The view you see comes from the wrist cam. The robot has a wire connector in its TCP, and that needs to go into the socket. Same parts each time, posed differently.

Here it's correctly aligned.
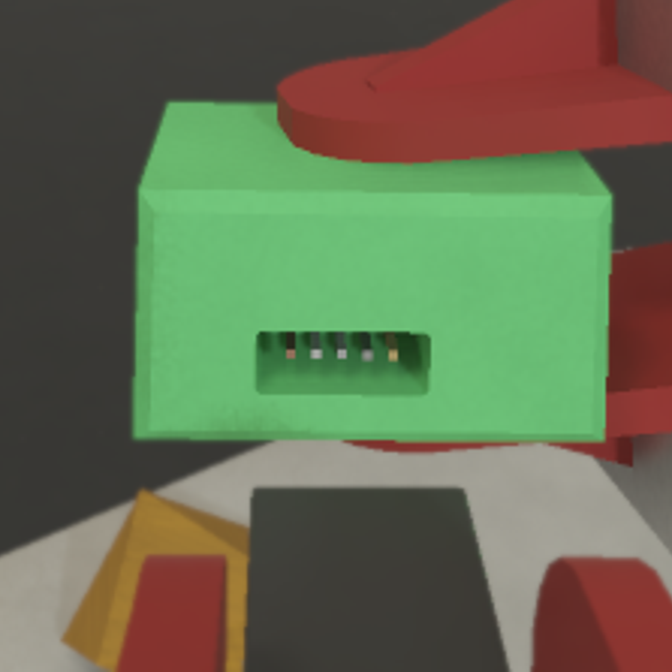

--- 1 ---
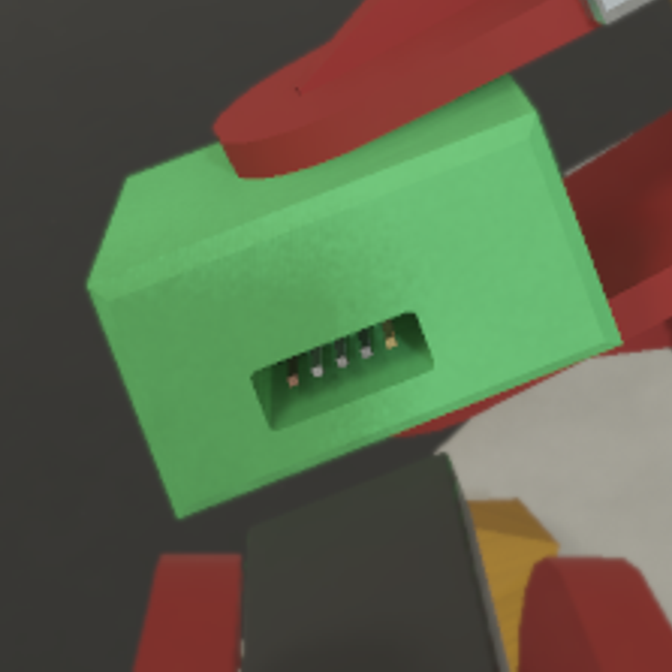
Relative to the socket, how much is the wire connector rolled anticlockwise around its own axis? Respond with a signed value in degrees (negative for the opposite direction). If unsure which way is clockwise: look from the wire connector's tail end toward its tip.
0
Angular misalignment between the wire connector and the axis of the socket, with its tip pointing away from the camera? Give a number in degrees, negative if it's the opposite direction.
0
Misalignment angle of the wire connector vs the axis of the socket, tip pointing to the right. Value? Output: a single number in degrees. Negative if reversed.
0
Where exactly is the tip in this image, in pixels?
[359, 520]
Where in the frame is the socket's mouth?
[342, 371]

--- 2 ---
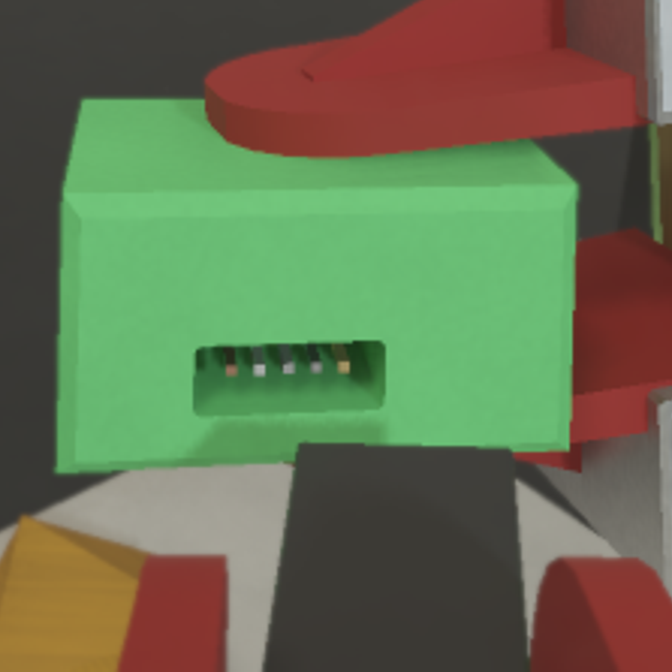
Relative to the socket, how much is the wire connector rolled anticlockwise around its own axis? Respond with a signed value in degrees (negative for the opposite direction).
3
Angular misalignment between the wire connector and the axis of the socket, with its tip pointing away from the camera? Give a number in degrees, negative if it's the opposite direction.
-6
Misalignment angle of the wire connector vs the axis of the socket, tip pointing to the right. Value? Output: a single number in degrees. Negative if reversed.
14
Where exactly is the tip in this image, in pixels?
[405, 474]
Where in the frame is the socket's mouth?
[290, 378]

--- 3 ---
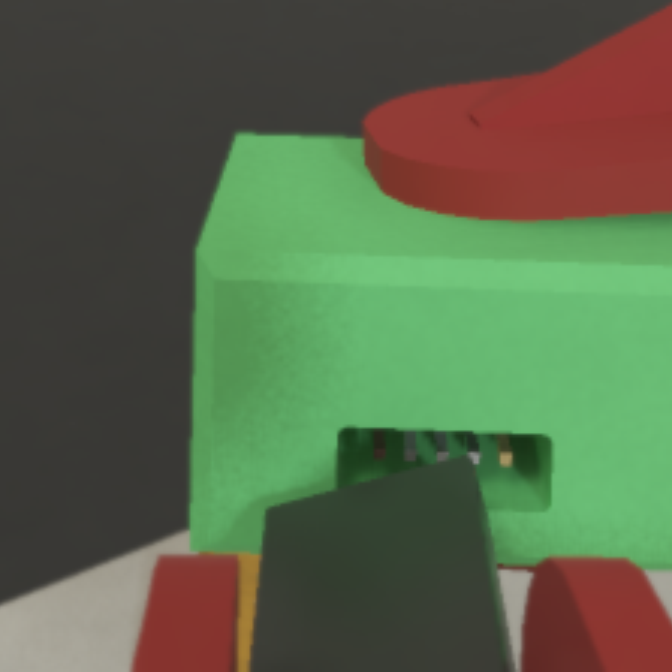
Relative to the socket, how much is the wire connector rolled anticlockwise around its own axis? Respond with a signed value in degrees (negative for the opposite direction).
17
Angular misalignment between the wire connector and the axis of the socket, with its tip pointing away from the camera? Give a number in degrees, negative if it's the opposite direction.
-2
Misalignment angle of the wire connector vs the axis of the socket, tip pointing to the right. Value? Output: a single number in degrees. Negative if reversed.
-1
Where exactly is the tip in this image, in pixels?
[376, 513]
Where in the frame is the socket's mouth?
[444, 469]

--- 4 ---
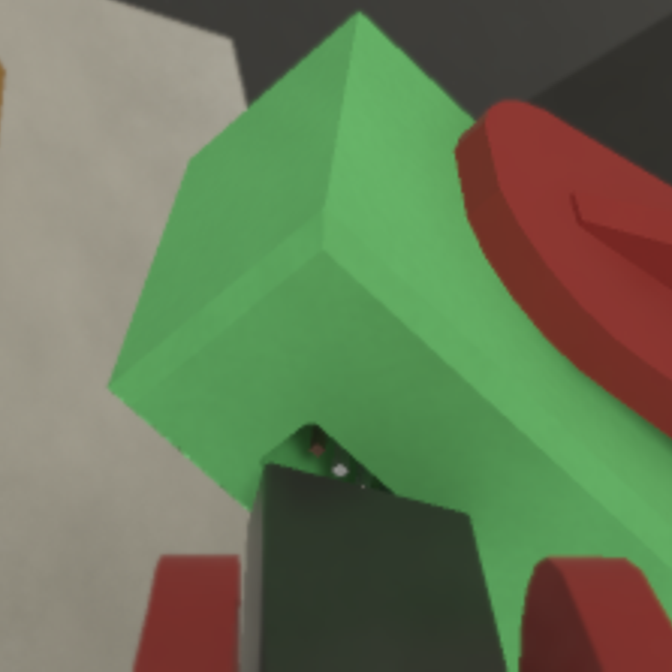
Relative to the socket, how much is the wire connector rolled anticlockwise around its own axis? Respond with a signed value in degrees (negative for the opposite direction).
29
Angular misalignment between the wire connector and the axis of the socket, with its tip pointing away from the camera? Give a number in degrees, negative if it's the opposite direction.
16
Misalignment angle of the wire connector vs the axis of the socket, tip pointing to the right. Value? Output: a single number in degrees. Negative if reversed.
-6
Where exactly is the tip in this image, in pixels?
[359, 520]
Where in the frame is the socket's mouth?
[361, 509]
